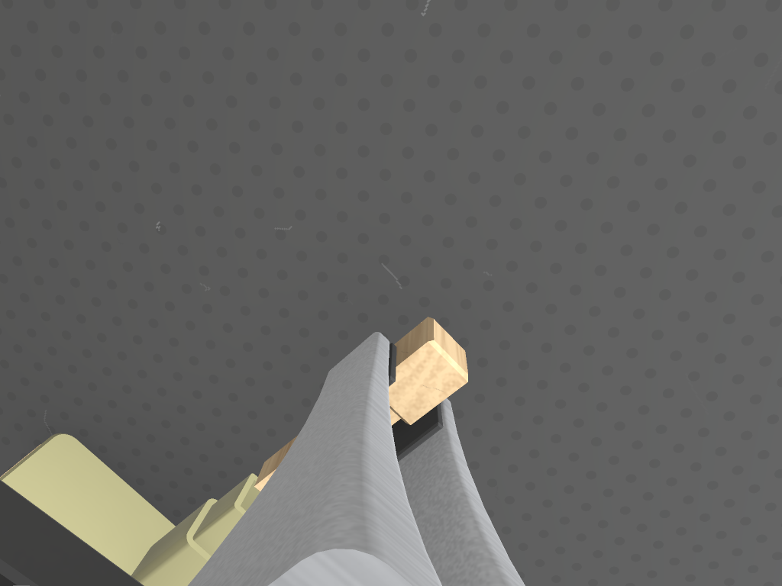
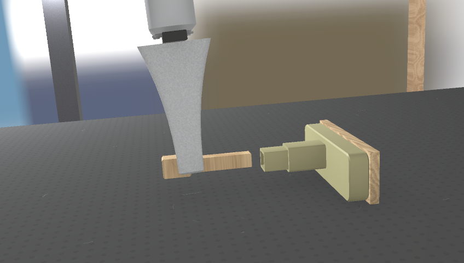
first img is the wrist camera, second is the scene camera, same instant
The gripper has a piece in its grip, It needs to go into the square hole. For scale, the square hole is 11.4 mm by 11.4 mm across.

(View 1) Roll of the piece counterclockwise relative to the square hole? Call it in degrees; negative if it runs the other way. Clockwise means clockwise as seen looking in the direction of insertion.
+4
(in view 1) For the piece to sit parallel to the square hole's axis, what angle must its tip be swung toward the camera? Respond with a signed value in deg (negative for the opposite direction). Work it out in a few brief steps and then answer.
If it were straight, the piece would be seen about 52° from end-on
It's seen about 52° from end-on
Its rear end leans 52 - 52 = 0°
Final answer: 0
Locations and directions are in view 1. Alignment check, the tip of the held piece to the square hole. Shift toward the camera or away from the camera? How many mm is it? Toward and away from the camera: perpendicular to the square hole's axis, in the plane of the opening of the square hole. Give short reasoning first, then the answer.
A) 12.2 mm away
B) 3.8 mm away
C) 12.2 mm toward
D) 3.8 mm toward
View 1: tip at (271, 486), square hole at (261, 505)
View 2: tip at (250, 158), square hole at (262, 159)
Let g be the gap along the axis, d the offset away from view 1's camera, and s the offset downward in view 1
s ≈ -2.6 mm
In view 1 it looks 4.8 mm out along the axis: 0.77 g + 0.64 d + 0.01 s = 4.8
In view 2 it looks -1.6 mm across the axis (down is positive): 0.81 d - 0.58 s = -1.6
Solving: g = 9.5 mm, d = -3.8 mm
Final answer: B
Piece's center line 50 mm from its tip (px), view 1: (405, 381)
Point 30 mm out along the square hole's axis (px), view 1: (335, 448)
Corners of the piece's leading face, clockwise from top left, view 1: (264, 465), (287, 485), (279, 507), (254, 487)
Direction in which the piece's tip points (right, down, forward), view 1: [-0.73, 0.62, 0.29]
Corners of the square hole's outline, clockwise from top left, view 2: (260, 150), (263, 154), (264, 169), (261, 164)
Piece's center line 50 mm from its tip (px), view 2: (182, 165)
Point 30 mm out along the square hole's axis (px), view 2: (222, 163)
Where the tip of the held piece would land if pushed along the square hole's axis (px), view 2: (263, 157)
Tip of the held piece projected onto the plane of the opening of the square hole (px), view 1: (249, 503)
